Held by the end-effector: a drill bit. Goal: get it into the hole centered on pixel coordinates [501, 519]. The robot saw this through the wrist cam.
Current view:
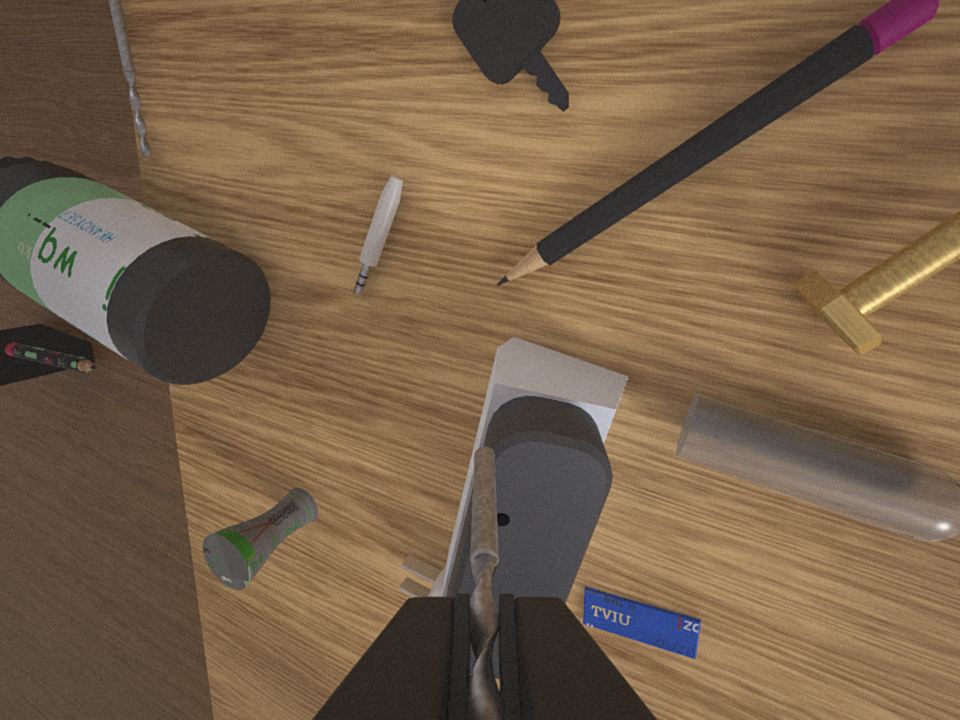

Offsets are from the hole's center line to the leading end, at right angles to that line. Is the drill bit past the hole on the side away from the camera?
No

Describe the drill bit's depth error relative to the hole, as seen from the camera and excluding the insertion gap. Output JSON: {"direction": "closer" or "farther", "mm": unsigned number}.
{"direction": "closer", "mm": 28.5}

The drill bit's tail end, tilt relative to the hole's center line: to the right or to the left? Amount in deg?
3° right

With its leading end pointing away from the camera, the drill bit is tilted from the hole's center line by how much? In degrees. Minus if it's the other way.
0

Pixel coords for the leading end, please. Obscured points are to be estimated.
(484, 454)

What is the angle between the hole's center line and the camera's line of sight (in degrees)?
41

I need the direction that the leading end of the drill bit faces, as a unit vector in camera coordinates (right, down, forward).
[0.00, -0.38, 0.93]

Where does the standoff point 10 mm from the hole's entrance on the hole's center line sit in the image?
(500, 549)

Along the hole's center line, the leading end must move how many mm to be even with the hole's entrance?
14.1 mm

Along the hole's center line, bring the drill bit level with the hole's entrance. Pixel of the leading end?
(487, 419)
